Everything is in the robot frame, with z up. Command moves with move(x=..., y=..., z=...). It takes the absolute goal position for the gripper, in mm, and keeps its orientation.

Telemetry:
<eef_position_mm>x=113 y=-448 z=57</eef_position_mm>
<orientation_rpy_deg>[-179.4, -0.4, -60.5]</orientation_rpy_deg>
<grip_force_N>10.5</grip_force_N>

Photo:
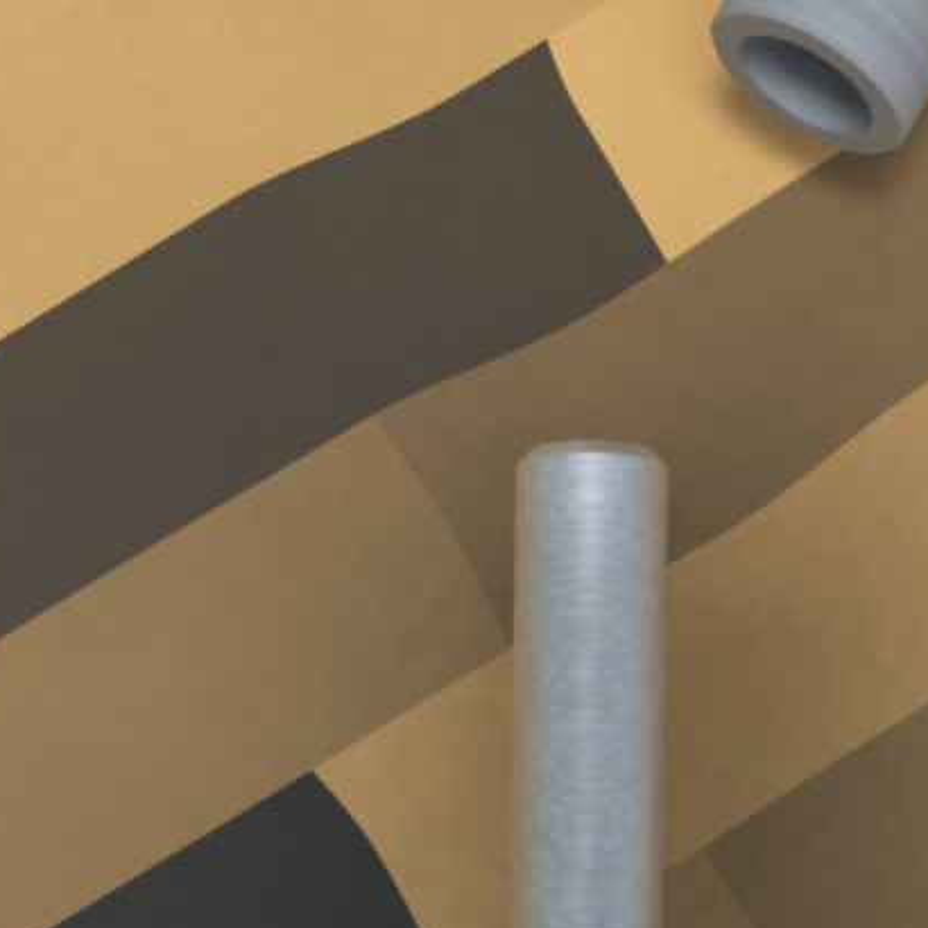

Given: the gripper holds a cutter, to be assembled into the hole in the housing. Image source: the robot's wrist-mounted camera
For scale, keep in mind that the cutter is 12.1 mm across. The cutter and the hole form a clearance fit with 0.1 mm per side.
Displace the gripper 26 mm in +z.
move(x=113, y=-448, z=83)
